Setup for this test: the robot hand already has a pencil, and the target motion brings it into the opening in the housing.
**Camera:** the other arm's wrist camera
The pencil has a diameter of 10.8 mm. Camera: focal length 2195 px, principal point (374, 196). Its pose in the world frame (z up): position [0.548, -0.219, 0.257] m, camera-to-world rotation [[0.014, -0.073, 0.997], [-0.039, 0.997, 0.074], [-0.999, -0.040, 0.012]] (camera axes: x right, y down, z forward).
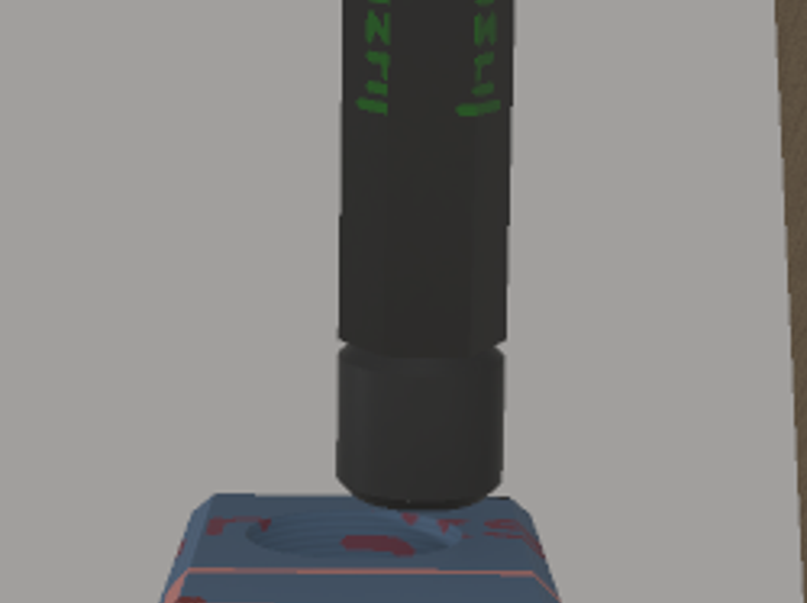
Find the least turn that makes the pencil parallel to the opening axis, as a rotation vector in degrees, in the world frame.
[-1, 0, 5]

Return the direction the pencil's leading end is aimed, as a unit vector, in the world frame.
[0.09, 1.00, -0.02]

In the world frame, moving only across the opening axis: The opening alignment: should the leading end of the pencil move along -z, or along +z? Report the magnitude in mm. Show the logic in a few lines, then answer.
Move right ≈ -4.2 mm, along [0.01, -0.03, -1.00]
Move farther from the camera ≈ -0.1 mm, along [1.00, 0.00, 0.01]
z: -4.2 × -1.0 + -0.1 × 0.01 = 4.2 mm
Answer: +z, 4.2 mm

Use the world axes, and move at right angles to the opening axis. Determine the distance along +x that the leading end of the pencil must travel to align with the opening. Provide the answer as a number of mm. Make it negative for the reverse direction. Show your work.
Move right ≈ -4.2 mm, along [0.01, -0.03, -1.00]
Move farther from the camera ≈ -0.1 mm, along [1.00, 0.00, 0.01]
x: -4.2 × 0.01 + -0.1 × 1.0 = -0.1 mm
Answer: -0.1

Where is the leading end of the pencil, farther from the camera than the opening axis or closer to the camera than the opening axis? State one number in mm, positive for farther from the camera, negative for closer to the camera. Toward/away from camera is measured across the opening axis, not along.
0.1

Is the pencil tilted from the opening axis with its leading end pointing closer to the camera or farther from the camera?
Farther

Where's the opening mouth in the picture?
(354, 533)

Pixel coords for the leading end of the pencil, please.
(419, 491)

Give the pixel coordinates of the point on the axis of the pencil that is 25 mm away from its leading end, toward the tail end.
(426, 110)

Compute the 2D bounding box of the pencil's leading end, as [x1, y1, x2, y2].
[351, 471, 486, 511]

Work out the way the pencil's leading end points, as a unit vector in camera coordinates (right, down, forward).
[-0.02, 0.99, 0.16]

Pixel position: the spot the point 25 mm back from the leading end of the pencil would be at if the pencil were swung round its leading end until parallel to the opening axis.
(423, 107)

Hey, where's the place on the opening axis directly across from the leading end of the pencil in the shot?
(354, 490)

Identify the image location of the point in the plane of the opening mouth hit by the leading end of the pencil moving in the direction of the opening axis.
(418, 533)
